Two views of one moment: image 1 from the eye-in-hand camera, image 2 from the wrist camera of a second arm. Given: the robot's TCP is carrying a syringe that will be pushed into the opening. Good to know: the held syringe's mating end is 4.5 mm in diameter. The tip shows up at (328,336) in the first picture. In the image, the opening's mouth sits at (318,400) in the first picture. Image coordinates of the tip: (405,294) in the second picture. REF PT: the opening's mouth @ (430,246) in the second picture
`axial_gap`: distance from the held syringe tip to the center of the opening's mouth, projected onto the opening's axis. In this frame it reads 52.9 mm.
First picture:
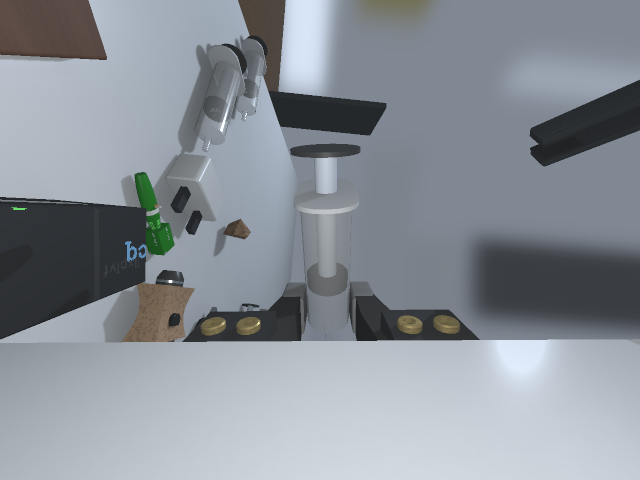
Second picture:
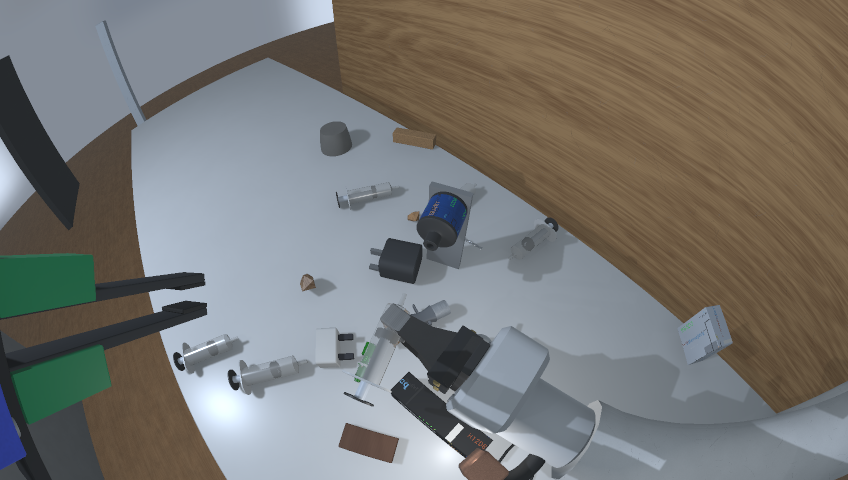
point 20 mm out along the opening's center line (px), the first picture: (321,379)
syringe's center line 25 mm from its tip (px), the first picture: (327,299)
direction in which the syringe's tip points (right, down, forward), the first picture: [0.03, 0.89, 0.46]
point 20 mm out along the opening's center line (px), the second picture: (421,263)
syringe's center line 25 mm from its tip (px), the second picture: (392,321)
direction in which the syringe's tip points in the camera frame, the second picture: [0.36, -0.80, 0.47]
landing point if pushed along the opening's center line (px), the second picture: (428,245)
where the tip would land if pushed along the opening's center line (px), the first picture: (319,397)

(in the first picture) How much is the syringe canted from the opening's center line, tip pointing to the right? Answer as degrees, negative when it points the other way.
7

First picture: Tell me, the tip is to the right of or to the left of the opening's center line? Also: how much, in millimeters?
0.2 mm right

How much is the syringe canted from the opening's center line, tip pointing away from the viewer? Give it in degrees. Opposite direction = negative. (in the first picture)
1

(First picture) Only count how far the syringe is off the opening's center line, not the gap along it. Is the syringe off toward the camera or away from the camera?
away from the camera

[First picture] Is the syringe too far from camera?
Yes

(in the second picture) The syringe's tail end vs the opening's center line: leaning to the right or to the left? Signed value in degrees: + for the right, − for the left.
2

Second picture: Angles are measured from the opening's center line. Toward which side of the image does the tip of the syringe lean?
Left

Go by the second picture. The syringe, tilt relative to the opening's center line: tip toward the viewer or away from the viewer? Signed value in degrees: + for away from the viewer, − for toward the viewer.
-7

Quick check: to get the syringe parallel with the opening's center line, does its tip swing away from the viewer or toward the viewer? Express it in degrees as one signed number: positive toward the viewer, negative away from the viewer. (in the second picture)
-7
